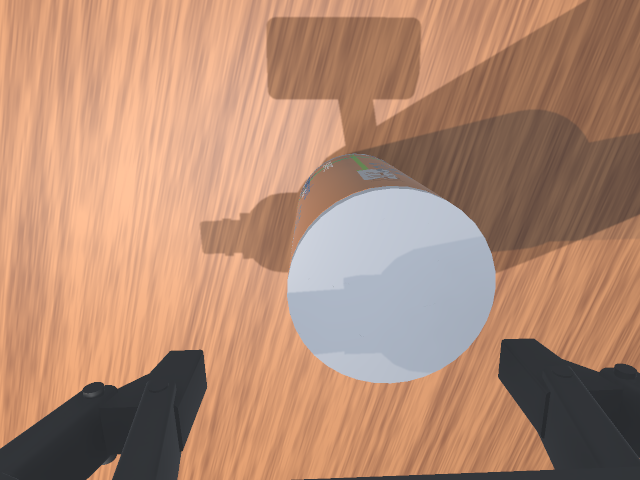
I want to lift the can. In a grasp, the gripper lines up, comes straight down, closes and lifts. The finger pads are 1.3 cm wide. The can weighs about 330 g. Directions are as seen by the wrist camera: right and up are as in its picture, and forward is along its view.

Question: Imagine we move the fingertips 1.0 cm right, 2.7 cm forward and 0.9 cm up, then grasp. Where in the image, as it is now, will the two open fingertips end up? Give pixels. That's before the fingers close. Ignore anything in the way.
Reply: [254, 320] and [497, 311]

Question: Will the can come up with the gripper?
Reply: Yes

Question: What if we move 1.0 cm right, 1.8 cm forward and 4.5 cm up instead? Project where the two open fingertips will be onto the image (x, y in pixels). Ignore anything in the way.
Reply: [249, 216] and [506, 208]

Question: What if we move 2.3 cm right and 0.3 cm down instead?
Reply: [284, 381] and [578, 371]
